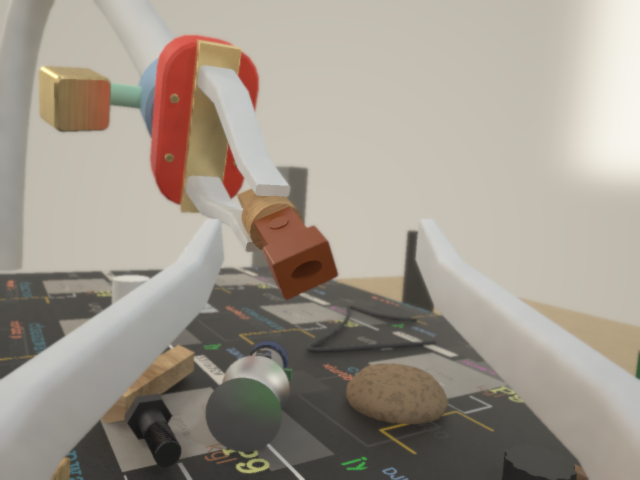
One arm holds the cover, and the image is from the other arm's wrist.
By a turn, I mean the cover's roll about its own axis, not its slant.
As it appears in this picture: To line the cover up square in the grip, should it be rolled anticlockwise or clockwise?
clockwise
